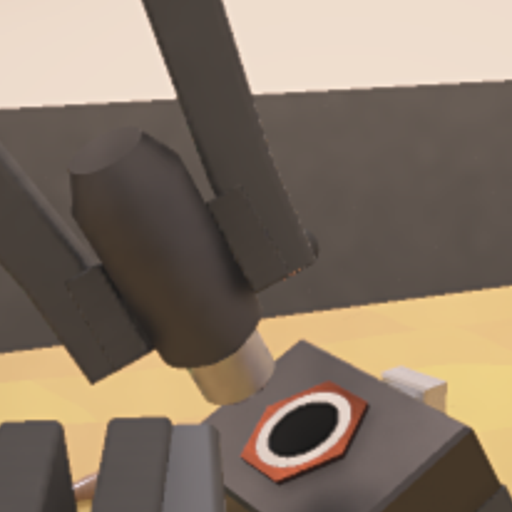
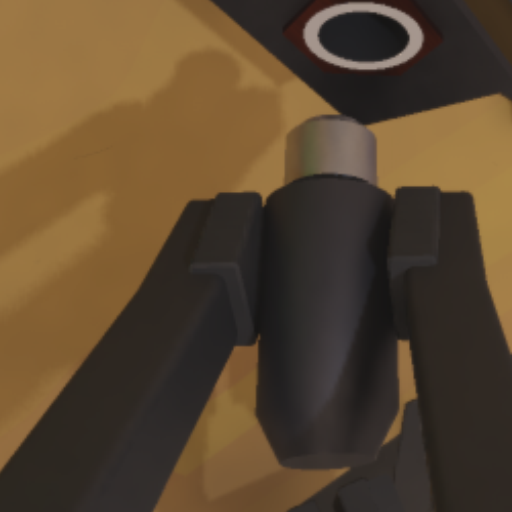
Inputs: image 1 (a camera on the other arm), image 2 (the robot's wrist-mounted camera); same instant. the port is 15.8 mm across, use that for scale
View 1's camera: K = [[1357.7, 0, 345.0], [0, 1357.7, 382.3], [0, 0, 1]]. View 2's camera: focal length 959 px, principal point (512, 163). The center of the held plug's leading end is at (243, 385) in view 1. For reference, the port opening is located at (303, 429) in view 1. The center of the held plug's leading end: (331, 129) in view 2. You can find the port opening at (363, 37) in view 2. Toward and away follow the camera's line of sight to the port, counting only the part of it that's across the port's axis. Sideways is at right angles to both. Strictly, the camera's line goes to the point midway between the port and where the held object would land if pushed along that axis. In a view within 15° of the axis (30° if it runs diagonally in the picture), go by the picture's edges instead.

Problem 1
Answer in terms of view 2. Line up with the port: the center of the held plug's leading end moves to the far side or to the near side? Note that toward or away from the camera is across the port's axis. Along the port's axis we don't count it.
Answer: near side
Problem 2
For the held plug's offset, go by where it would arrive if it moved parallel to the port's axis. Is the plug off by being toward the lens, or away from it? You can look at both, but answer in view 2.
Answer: Away from the lens, 3.0 mm.
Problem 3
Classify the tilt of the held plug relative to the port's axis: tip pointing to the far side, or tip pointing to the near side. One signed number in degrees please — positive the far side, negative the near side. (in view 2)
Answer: 0
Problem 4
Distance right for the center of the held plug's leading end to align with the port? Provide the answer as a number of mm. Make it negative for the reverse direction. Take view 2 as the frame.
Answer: 4.9
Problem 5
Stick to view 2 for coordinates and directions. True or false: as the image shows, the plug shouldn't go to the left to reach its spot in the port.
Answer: True
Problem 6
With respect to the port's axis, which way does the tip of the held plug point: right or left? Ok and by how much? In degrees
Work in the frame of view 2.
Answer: 1° left
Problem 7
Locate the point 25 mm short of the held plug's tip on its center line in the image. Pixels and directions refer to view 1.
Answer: (183, 284)
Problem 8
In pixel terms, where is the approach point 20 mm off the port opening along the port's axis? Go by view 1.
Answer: (258, 354)
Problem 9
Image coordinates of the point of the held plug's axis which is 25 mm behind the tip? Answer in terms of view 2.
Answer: (329, 270)
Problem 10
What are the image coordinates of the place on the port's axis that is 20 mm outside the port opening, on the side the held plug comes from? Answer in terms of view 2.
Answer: (361, 139)
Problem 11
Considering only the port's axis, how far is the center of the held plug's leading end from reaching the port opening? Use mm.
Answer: 16.8 mm
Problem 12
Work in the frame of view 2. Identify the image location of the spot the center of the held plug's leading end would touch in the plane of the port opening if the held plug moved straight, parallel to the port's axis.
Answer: (335, 45)
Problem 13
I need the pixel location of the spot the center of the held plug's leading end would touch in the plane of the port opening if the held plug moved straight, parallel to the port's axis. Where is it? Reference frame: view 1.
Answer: (281, 447)
